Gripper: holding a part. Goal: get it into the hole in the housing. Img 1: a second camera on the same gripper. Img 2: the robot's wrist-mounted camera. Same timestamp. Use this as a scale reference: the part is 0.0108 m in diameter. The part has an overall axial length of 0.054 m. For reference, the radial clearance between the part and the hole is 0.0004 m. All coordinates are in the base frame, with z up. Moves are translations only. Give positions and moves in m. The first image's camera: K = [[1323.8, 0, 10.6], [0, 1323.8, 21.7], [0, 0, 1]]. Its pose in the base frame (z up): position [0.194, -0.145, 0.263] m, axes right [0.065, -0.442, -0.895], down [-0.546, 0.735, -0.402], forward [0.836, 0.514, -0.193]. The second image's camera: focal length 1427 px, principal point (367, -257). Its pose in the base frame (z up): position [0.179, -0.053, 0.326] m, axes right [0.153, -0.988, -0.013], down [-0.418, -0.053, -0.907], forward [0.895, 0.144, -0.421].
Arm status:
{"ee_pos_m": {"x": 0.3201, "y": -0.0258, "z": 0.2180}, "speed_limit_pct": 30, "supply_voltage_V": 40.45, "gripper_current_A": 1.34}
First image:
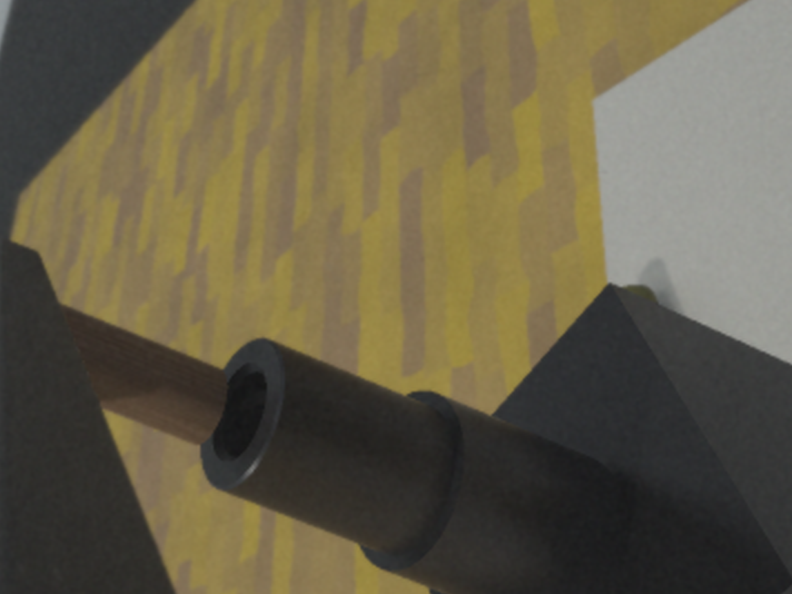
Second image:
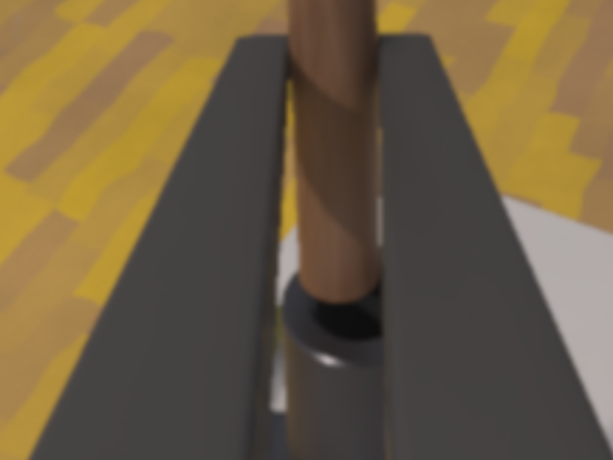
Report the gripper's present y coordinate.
-0.0258 m

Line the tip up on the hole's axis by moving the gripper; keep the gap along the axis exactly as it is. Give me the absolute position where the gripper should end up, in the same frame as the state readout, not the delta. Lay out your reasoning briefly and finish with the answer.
Now at {"x": 0.3201, "y": -0.0258, "z": 0.2180}
Move by {"x": -0.0018, "y": -0.0030, "z": 0.0000}
x: 0.3201 - 0.0018 = 0.3183
y: -0.0258 - 0.0030 = -0.0288
z: 0.2180 + 0.0000 = 0.2180
Answer: {"x": 0.3183, "y": -0.0288, "z": 0.2180}

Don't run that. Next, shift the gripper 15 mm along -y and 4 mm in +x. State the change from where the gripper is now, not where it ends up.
{"x": 0.0040, "y": -0.0150, "z": 0.0000}

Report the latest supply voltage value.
40.45 V
